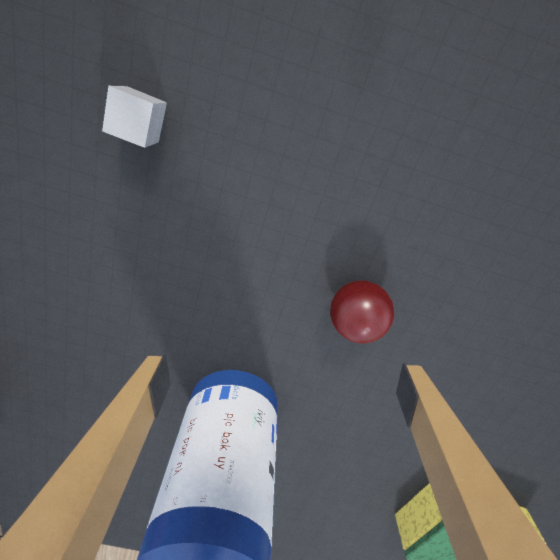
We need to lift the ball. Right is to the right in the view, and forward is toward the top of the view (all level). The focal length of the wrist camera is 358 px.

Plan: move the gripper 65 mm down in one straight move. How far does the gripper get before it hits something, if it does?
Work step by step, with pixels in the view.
Path of the gripper's tip: (283, 373) to (285, 293)
Height above the table: 89 mm to 24 mm
After 55 mm, a finger hits the ball at (371, 318).
Answer: About 55 mm

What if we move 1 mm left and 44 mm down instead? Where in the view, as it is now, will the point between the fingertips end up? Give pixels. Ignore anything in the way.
(283, 313)

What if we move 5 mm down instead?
(283, 365)

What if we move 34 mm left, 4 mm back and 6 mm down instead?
(203, 368)

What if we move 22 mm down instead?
(284, 339)

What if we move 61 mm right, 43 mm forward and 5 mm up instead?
(467, 288)

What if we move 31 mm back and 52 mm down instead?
(284, 351)

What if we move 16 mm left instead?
(242, 372)

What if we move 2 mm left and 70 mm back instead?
(279, 481)
